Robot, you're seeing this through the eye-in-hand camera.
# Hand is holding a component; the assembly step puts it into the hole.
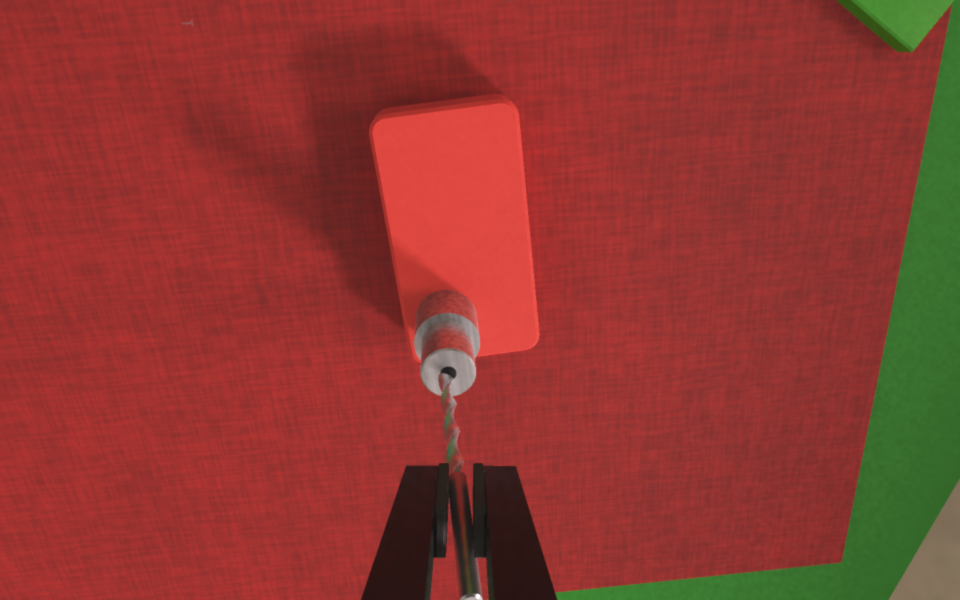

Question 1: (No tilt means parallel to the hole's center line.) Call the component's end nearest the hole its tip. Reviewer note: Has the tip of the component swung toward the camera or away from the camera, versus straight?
The tip has swung 5° toward the camera.
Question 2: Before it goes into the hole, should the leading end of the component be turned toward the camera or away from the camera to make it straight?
away
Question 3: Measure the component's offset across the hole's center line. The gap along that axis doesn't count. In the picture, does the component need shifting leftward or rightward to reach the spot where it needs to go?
It needs shifting rightward.
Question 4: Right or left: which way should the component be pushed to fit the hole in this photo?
It should be pushed to the right.
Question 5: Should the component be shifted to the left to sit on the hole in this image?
No
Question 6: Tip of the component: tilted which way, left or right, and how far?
3° to the left
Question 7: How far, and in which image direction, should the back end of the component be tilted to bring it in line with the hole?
3° to the left
